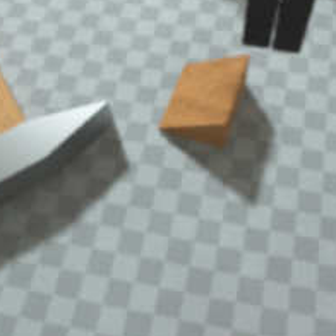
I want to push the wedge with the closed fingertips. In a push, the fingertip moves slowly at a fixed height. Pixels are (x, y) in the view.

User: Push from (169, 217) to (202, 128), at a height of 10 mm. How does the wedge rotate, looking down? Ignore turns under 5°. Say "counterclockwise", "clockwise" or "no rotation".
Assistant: no rotation
